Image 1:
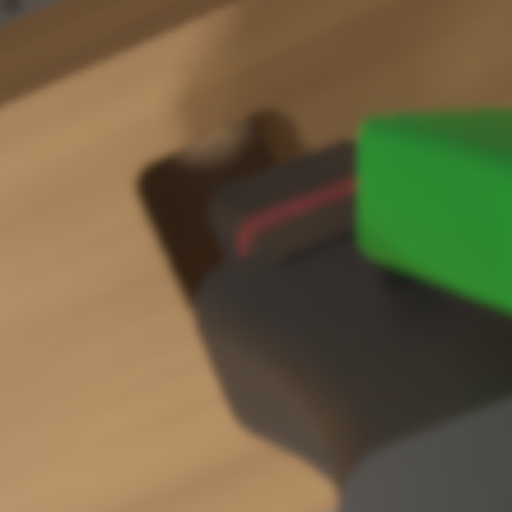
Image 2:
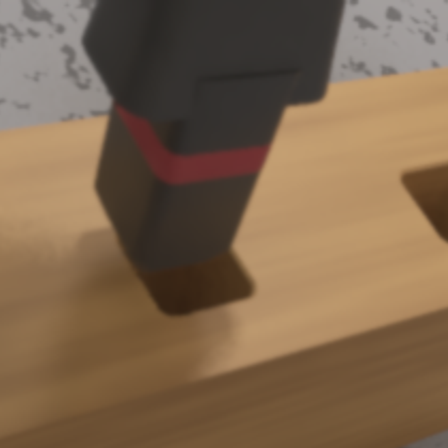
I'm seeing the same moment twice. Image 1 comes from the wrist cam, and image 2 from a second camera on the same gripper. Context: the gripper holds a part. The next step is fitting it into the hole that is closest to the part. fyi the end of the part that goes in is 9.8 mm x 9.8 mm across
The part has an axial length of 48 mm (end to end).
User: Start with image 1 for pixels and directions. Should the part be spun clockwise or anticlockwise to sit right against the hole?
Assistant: anticlockwise

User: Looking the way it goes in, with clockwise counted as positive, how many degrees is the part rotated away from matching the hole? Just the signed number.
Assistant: +2.3

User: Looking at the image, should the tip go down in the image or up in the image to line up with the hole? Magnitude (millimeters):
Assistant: 1 mm up

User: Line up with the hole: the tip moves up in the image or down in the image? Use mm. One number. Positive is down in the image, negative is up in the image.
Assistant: -1
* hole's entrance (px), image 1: x=242, y=215
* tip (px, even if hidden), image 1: x=304, y=235
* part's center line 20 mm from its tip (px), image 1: x=396, y=320
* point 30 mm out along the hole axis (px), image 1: x=373, y=348
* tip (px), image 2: x=158, y=233
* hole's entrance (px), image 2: x=187, y=262
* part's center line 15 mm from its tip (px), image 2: x=202, y=86
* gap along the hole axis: 2 mm
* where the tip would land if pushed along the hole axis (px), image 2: x=152, y=252
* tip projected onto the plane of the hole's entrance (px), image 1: x=296, y=227
